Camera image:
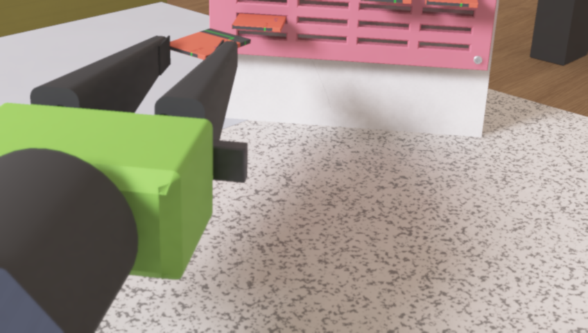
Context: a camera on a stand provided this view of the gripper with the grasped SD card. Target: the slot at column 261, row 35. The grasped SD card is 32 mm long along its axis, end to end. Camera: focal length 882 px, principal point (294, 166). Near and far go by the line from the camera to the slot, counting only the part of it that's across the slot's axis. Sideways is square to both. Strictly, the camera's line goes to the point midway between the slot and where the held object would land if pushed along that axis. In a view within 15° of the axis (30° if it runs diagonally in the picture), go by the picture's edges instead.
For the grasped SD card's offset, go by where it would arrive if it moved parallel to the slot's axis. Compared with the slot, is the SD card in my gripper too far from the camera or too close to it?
It's too close to the camera.
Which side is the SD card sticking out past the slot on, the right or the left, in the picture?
left
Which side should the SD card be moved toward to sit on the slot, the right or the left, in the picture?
right
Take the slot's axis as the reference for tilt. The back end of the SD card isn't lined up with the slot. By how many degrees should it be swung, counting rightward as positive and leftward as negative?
+24°
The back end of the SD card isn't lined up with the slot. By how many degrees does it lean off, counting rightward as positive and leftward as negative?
-24°
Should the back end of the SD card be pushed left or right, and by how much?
Right, 24°
